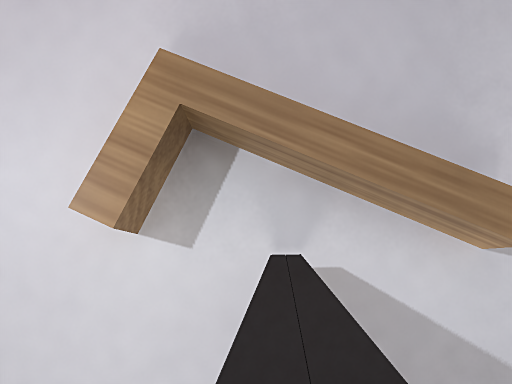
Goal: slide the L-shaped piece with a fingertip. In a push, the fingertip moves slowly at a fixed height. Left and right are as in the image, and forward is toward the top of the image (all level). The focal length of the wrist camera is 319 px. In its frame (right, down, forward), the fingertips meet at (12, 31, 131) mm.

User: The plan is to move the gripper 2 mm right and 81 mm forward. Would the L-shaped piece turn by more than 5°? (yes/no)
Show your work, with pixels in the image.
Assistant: The push goes from (285, 267) to (286, 88).
In the image, it goes mostly up.
The center of mass is at (275, 153).
The push's line passes right of the center of mass.
Pushing up, right of the center of mass, turns it counterclockwise.
Answer: yes
